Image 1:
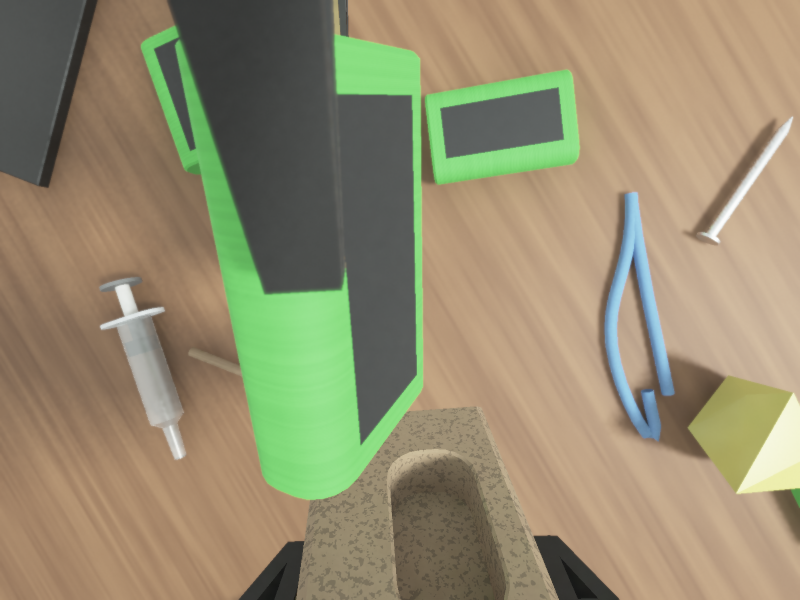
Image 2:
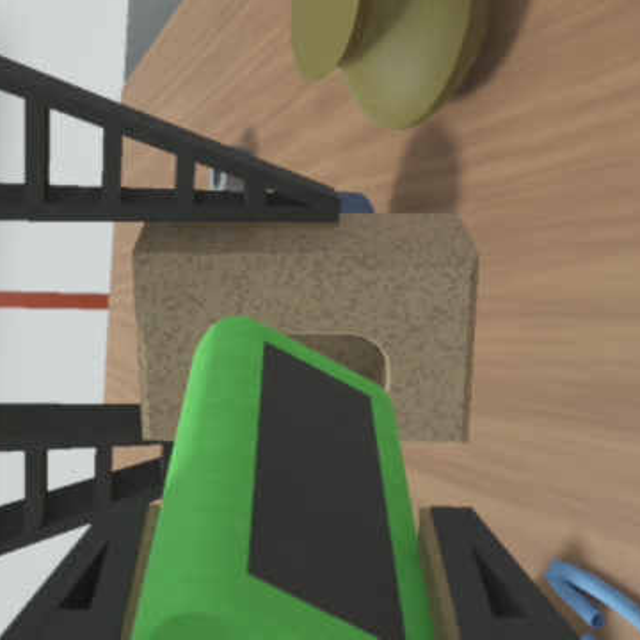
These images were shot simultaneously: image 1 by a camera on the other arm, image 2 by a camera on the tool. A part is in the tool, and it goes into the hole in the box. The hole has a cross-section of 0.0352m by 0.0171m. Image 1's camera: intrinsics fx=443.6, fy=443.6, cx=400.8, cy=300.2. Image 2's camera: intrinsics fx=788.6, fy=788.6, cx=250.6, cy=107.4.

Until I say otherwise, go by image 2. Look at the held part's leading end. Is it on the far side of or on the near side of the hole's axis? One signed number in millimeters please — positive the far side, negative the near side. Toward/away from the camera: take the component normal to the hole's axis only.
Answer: -14
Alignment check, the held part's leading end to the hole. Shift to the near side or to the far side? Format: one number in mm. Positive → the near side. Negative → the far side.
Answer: -14
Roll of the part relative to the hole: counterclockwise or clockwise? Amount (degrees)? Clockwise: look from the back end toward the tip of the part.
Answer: 30° clockwise
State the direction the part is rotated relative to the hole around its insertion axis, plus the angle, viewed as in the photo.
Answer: clockwise, 30°
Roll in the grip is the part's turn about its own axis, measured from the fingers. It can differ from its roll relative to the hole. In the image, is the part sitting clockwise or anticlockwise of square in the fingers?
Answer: clockwise
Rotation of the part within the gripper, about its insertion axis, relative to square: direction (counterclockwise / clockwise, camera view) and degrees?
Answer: clockwise, 30°
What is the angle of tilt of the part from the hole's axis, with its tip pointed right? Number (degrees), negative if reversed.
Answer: 1
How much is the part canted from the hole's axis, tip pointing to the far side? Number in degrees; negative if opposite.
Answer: 0
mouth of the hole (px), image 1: (440,520)
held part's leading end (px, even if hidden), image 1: (352,421)
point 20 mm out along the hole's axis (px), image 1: (441,430)
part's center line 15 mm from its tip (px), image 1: (345,337)
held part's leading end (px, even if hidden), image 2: (293,383)
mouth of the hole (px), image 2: (293,376)
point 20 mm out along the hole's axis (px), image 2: (294,447)
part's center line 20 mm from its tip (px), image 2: (293,474)
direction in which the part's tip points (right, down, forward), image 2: [0.06, -0.26, 0.96]
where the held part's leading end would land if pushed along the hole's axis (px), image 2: (292,309)
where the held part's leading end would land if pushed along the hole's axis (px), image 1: (362,527)
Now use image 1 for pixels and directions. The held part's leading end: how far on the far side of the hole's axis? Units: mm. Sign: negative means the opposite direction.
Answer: -1
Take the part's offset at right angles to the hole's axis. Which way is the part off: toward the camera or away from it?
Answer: Toward the camera, 1 mm.
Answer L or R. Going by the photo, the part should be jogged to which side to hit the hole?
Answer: R
